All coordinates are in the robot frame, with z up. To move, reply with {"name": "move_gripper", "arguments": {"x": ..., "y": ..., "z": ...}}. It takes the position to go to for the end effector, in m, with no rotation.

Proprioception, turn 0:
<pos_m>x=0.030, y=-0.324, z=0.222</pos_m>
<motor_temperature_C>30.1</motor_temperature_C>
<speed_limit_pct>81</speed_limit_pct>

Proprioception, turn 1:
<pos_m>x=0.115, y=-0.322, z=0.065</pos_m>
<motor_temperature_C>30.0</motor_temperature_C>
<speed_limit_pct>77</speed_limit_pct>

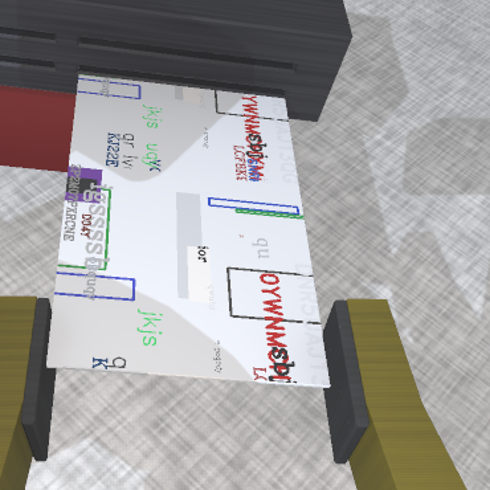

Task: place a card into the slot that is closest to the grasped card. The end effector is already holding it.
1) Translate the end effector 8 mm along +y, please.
{"name": "move_gripper", "arguments": {"x": 0.115, "y": -0.314, "z": 0.065}}
